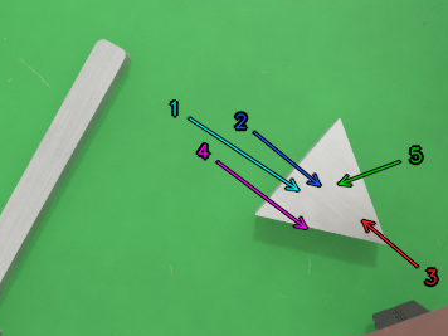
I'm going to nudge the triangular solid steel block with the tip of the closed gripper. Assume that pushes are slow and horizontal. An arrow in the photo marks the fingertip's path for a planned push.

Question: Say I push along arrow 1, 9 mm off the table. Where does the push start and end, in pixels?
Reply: From (189, 118) to (297, 189)

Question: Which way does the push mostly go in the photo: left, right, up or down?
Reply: right

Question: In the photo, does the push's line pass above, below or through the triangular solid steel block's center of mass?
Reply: Below it

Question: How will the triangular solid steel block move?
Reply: It slides, and turns counterclockwise by about 15° (seen from above).
